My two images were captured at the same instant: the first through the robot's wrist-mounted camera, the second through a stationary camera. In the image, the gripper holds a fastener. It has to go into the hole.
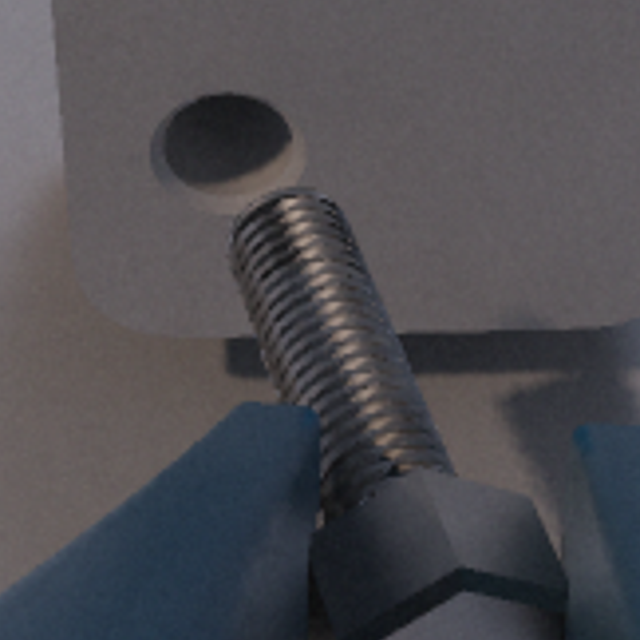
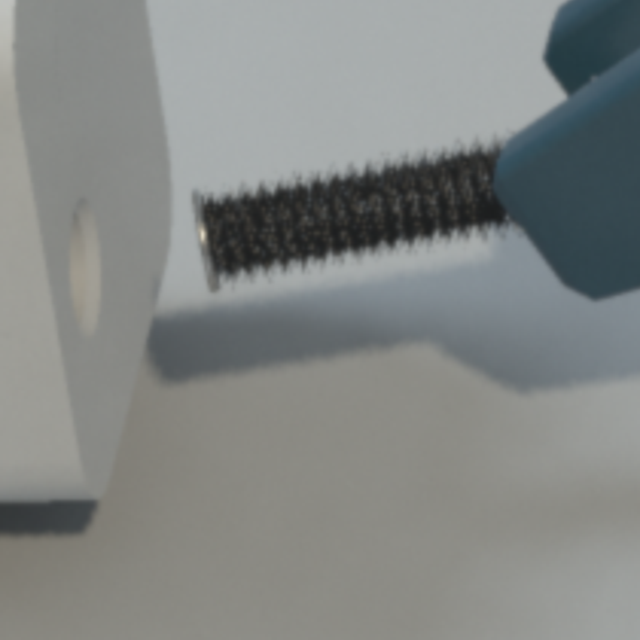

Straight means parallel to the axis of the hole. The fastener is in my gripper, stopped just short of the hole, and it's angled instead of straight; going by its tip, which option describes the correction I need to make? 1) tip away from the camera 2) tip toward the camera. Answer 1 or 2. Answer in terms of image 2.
1
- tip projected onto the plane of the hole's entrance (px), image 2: (93, 245)
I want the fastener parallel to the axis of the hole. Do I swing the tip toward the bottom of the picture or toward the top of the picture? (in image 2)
up
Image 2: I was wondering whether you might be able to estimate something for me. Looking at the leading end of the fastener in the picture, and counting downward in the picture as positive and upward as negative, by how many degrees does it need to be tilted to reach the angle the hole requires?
-8.6°
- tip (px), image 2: (200, 241)
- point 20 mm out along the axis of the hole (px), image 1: (231, 368)
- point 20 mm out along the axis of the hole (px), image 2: (364, 259)
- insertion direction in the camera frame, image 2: [-0.96, 0.03, 0.28]
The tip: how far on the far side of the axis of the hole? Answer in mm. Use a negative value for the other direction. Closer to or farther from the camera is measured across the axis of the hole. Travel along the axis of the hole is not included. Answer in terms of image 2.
3
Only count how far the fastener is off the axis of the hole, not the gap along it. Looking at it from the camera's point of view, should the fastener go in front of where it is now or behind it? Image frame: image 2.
front
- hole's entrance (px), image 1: (228, 154)
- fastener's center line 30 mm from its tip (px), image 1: (418, 574)
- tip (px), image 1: (285, 234)
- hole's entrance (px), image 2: (85, 268)
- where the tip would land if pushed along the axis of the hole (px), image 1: (282, 156)
